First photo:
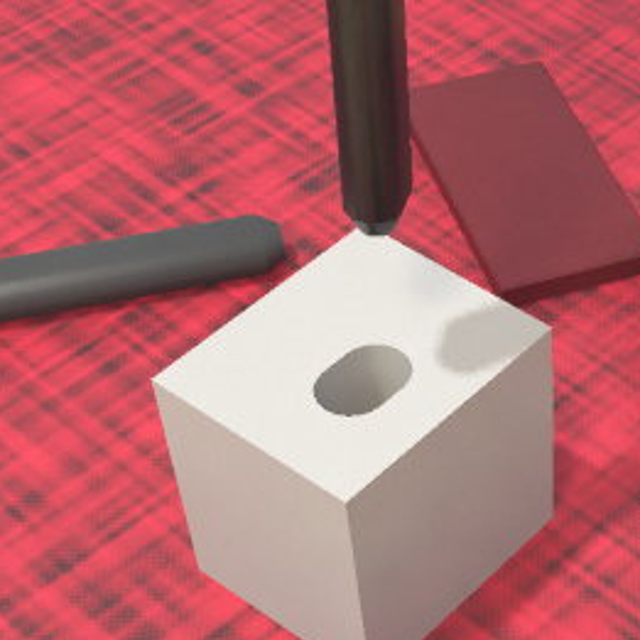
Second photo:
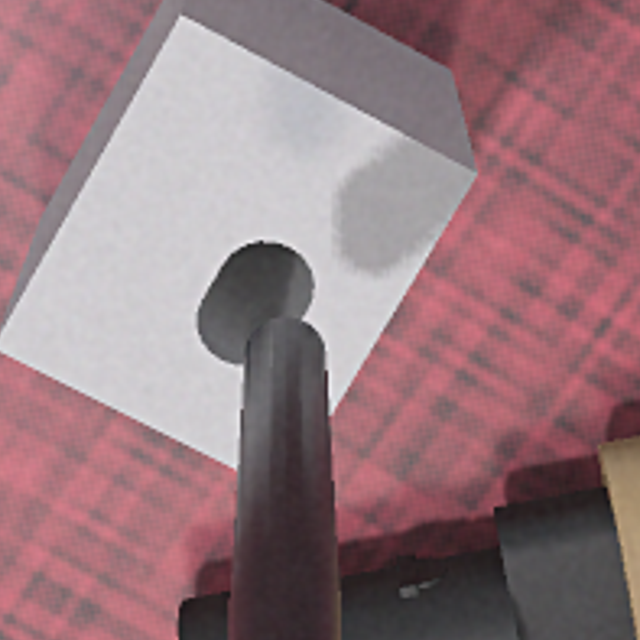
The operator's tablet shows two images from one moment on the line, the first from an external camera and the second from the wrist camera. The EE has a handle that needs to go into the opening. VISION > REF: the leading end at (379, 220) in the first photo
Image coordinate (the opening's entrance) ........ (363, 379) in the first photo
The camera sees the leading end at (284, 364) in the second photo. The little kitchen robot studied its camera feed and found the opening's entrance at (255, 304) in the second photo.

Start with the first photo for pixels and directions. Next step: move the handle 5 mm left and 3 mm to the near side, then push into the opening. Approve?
Not yet. Swing the handle's rear end 4° to the near side, pivoting on its leading end. Twist it 28° clockwise, as seen from its rear end. Then make that move, and slide it straight in.
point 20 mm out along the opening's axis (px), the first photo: (350, 275)
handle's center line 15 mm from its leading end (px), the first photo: (373, 124)
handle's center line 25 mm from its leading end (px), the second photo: (284, 457)
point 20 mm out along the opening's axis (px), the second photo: (251, 375)
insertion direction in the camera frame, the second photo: [-0.05, -0.25, 0.97]
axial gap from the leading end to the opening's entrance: 27 mm
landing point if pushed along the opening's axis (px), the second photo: (287, 269)
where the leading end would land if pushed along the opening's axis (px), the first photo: (394, 362)
